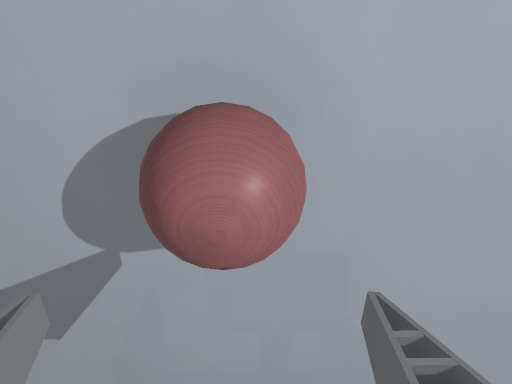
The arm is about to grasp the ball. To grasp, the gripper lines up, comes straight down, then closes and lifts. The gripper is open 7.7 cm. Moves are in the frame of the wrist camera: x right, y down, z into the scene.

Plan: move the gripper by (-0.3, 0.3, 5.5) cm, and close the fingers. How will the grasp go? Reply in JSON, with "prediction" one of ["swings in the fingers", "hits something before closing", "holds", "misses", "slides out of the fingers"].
{"prediction": "slides out of the fingers"}

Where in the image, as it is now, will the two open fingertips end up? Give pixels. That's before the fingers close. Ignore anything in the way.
(113, 273) and (315, 272)

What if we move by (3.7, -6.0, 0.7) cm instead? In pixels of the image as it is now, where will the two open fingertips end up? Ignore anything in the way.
(202, 68) and (498, 71)

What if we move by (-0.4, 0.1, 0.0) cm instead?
(28, 313) and (347, 311)

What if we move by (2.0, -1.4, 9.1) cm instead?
(190, 222) and (352, 222)

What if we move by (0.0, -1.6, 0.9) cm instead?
(63, 237) and (354, 237)
